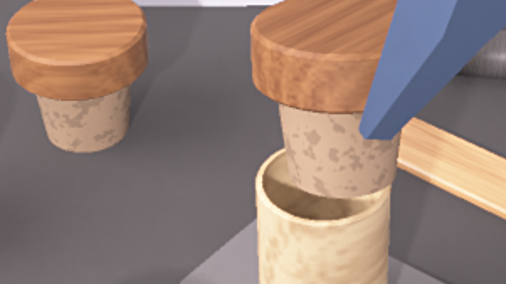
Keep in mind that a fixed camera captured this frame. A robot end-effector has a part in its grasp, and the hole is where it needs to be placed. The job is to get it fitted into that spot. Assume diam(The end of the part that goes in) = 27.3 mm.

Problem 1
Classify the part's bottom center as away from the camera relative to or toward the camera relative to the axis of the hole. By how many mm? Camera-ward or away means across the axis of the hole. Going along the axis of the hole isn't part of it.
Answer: toward, 5 mm
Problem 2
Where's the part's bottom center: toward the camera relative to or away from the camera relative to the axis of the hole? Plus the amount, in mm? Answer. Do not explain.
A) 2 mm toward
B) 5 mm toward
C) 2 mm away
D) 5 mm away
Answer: B
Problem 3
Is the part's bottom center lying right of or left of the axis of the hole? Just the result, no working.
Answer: right
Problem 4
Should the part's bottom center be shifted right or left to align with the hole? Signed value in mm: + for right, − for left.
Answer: -4
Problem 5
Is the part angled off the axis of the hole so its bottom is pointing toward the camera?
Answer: yes
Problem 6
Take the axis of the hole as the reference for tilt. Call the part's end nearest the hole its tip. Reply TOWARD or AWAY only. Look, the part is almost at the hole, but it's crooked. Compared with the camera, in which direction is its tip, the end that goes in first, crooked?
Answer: TOWARD
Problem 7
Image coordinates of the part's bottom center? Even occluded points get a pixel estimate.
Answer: (342, 172)
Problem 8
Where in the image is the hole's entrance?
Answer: (323, 180)
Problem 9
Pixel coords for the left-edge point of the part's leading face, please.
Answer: (289, 172)
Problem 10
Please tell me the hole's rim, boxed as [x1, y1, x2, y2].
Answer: [261, 142, 384, 220]
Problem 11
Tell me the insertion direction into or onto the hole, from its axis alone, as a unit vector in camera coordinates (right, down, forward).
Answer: [0.02, 0.84, 0.55]
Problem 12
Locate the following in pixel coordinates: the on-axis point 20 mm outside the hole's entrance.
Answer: (323, 108)
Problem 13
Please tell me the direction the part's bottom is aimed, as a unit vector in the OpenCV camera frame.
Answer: [0.02, 0.93, 0.37]
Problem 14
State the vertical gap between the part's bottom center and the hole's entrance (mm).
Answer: 7 mm
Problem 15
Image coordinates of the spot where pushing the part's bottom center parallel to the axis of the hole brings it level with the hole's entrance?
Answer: (342, 196)
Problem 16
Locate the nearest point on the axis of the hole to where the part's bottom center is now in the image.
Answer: (323, 157)
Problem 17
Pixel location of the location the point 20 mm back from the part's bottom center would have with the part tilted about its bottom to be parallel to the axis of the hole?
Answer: (342, 98)
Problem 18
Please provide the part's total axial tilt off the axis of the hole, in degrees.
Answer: 12°
